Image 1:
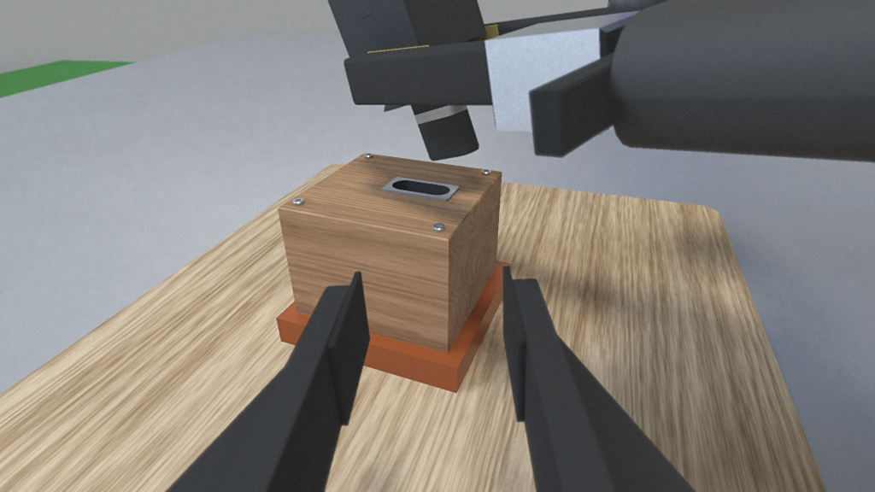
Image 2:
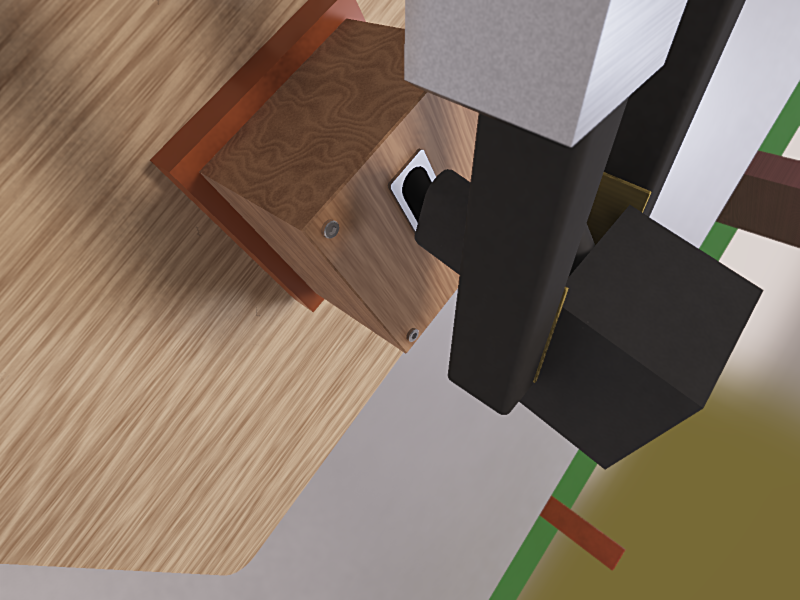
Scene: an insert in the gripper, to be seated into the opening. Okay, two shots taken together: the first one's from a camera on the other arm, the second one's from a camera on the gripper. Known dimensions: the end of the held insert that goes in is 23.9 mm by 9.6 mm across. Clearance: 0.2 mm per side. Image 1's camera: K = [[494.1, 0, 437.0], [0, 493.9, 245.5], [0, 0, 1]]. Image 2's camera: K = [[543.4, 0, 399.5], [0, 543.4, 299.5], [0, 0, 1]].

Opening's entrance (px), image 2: (424, 201)

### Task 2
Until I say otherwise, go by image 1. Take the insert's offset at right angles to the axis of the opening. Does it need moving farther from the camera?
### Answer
No.

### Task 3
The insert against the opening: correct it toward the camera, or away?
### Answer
toward the camera

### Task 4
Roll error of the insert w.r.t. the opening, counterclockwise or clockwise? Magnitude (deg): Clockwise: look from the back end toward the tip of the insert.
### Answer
Clockwise, 21°
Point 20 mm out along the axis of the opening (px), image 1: (419, 138)
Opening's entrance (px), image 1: (420, 187)

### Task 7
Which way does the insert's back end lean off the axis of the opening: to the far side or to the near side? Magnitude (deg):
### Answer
Far side, 11°

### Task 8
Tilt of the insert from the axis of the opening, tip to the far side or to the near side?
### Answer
Near side
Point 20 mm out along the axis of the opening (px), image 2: (481, 226)

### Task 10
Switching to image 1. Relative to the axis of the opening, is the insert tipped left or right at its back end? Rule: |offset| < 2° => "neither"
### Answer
Left
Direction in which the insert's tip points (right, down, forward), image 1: [0.33, 0.89, 0.31]
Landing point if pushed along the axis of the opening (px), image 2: (394, 190)
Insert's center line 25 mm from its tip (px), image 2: (515, 266)
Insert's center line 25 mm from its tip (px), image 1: (432, 90)
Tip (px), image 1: (454, 154)
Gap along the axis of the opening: 13.0 mm
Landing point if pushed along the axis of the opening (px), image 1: (454, 185)
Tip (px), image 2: (431, 206)
